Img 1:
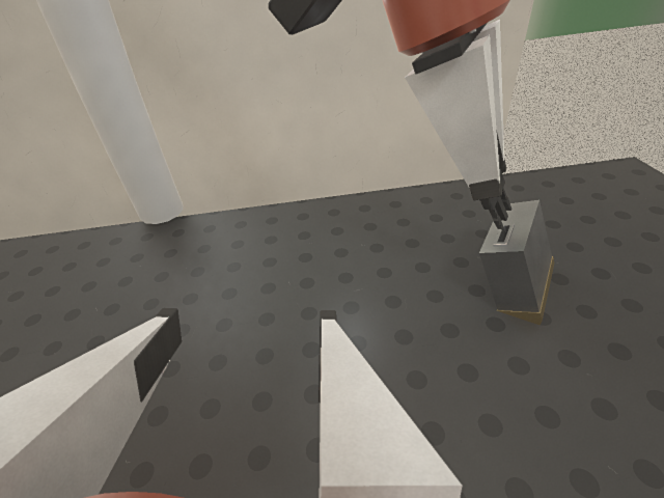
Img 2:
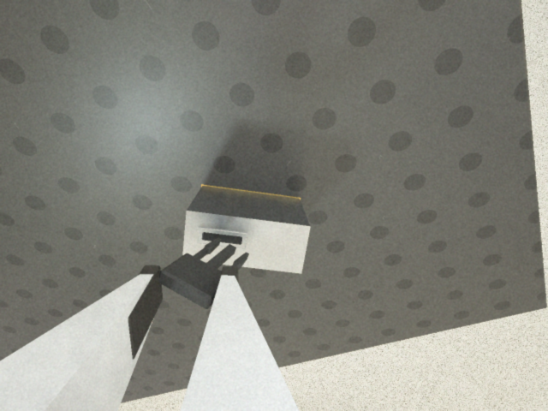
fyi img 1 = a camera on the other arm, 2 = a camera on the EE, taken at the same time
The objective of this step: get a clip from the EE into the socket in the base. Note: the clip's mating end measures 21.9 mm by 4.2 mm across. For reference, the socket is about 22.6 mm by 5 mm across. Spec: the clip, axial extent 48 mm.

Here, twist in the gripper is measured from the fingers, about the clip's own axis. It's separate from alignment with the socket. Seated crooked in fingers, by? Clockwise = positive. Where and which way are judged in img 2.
+19°
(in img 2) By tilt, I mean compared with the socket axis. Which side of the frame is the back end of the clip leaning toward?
Left
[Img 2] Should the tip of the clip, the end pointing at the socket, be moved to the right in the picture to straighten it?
No
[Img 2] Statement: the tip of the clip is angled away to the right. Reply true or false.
true
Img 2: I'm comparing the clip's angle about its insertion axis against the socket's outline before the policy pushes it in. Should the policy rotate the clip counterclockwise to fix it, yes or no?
Yes.
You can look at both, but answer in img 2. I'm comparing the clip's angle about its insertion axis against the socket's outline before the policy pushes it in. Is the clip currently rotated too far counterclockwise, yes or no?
No.
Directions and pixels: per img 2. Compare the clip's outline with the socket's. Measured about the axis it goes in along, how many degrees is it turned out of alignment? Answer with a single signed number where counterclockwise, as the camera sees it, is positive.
-12 degrees
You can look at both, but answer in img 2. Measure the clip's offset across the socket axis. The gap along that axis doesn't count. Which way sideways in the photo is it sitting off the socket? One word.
right
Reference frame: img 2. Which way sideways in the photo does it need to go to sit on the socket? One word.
left
